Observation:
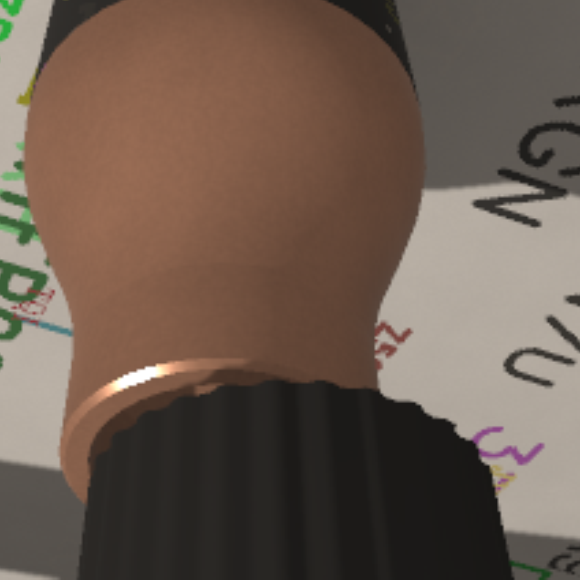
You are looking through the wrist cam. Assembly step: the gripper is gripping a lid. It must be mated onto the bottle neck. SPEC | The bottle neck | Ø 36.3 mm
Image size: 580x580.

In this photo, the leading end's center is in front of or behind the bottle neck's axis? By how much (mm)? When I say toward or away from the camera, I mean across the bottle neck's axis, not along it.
0.2 mm in front
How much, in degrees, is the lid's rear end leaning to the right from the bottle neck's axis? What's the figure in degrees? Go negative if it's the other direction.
-1
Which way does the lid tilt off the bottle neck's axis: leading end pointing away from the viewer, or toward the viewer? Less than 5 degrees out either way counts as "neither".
neither
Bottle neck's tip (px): [223, 468]
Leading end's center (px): [289, 499]
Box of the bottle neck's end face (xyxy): [66, 369, 382, 553]
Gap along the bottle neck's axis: 3.6 mm
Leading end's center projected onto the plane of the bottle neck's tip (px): [287, 467]
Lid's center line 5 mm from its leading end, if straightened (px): [292, 548]
